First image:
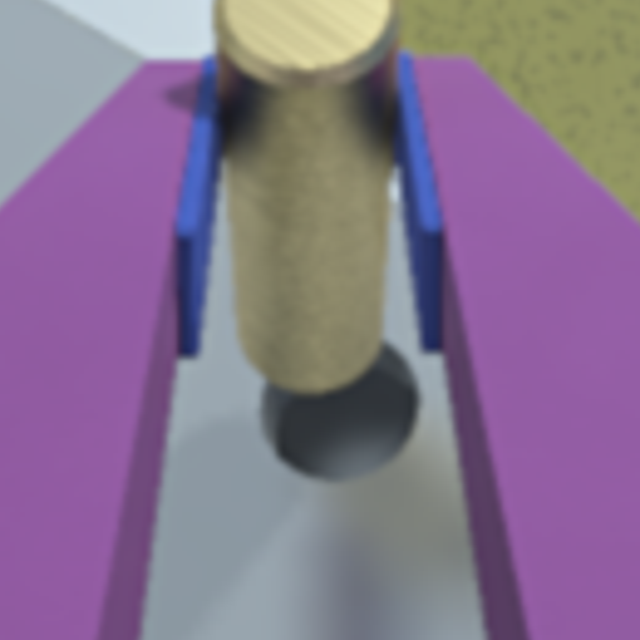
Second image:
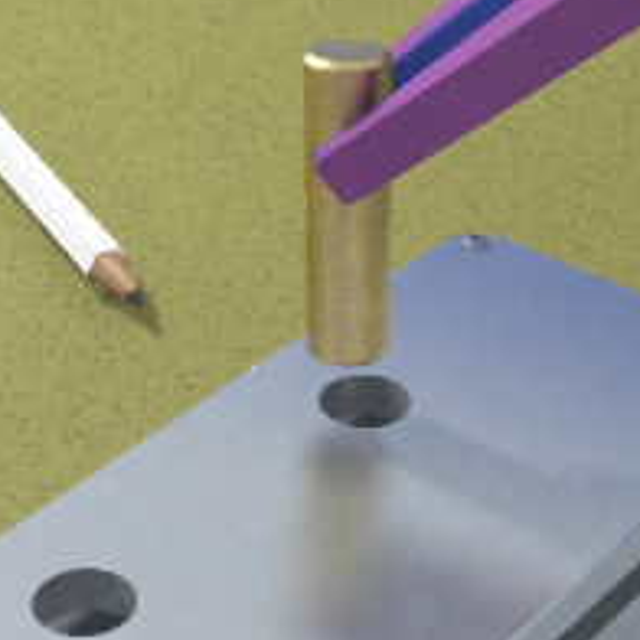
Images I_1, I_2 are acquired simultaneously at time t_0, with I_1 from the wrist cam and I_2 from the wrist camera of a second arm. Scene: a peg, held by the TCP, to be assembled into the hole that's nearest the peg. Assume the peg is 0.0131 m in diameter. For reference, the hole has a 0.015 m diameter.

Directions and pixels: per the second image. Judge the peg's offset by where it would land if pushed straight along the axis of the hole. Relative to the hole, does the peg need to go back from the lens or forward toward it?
Back from the lens, 1.2 mm.
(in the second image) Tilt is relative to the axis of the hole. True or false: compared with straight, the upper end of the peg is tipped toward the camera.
False
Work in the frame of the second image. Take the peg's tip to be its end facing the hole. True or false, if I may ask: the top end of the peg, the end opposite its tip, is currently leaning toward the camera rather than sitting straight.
False
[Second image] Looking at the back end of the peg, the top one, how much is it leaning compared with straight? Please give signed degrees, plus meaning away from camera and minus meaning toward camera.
+9°
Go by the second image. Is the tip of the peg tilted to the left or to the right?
The tip is tilted to the right.
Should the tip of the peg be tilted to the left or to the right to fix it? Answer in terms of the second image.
The tip should be tilted to the left.
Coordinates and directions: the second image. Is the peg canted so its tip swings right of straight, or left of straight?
Right
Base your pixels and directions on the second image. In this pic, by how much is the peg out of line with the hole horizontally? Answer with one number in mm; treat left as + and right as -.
+2.9 mm
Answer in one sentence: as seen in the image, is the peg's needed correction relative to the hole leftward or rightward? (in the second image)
Its needed correction is rightward.
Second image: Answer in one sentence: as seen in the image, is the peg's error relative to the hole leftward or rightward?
Its error is leftward.
